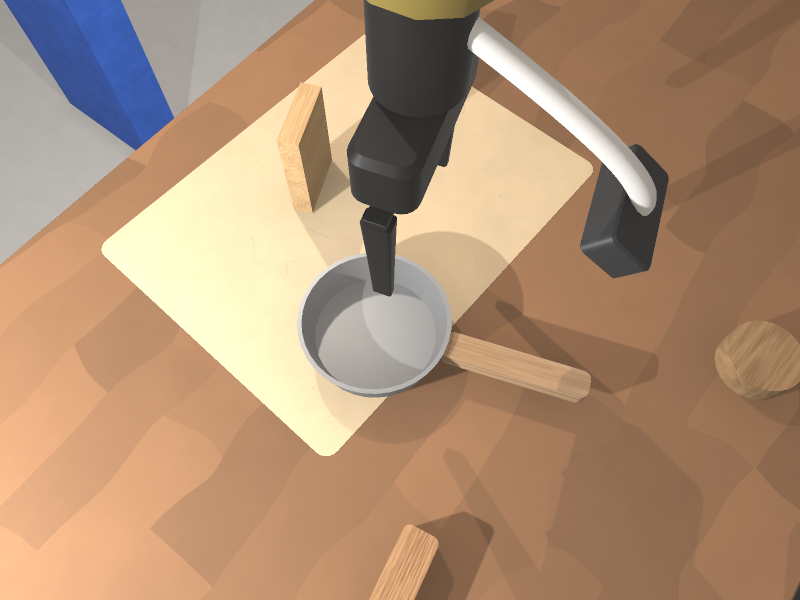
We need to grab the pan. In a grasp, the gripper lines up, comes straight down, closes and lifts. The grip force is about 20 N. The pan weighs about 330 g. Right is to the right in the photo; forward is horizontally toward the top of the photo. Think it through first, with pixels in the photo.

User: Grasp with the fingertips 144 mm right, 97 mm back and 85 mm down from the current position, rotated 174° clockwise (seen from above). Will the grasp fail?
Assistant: Open fingertips: (588, 459) and (606, 327)
Their height above the table: 16 mm
Way in: clear.
Between the pads: nothing. They close 2 mm to the side of it.
Answer: Yes.
